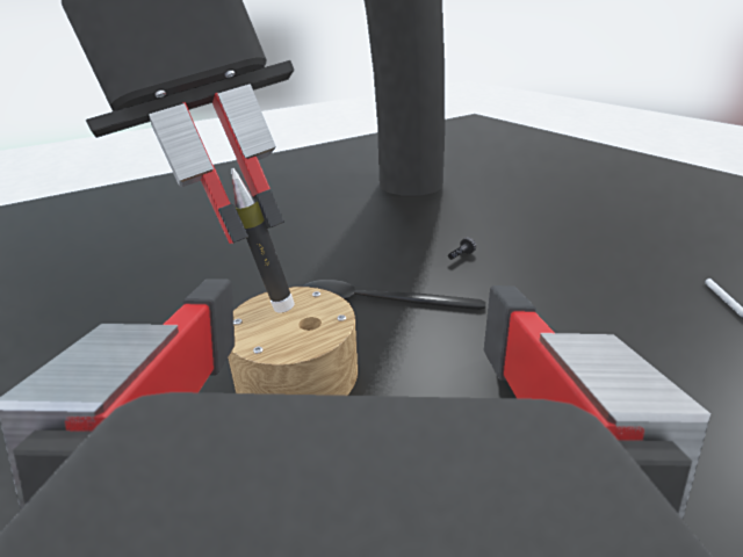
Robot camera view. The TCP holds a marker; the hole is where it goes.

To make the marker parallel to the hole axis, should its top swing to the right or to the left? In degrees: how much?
11 deg right
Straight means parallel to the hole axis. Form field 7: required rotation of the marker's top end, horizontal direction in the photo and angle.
Right, 11°
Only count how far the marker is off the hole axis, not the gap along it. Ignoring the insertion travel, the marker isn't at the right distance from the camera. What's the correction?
Bring it closer to the camera.
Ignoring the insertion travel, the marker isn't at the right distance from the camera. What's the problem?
It's too far from the camera.
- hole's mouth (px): x=310, y=323
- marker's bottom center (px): x=284, y=307
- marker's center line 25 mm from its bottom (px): x=271, y=271
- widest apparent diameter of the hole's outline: 23 px
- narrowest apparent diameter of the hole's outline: 13 px
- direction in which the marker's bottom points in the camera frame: [0.21, 0.84, 0.51]
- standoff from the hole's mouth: 1 mm
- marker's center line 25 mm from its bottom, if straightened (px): x=279, y=270
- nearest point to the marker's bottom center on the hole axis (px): x=309, y=321
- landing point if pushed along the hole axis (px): x=284, y=309
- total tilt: 11 deg
